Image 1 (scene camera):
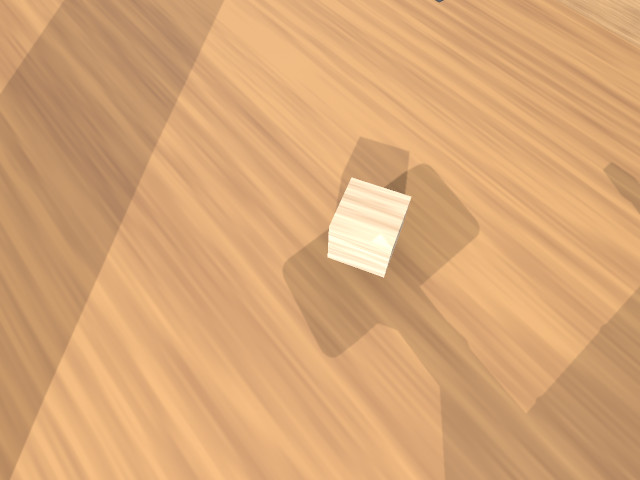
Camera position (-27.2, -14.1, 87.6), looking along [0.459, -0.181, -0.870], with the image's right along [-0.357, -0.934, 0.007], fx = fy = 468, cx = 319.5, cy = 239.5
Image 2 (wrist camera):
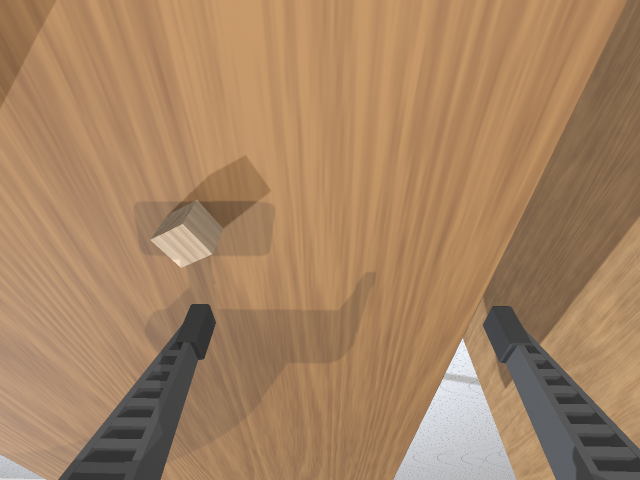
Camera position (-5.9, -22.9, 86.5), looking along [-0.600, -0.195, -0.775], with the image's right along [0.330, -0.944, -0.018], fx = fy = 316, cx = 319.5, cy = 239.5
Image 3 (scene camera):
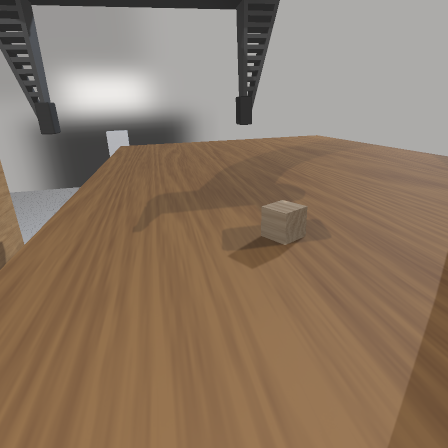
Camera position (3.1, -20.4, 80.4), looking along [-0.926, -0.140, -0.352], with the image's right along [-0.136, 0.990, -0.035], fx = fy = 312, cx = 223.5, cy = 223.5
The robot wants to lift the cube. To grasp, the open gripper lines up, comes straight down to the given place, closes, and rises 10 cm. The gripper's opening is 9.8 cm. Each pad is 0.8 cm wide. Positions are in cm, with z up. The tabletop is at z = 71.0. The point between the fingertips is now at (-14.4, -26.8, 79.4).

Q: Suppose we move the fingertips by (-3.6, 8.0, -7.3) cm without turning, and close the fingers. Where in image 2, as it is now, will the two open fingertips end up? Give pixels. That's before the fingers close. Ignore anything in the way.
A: (97, 214) and (271, 214)

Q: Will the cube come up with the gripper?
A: No

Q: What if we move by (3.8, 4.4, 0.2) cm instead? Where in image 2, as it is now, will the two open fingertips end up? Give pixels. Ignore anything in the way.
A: (60, 196) and (442, 196)

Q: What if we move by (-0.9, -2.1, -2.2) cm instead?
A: (271, 295) and (494, 297)
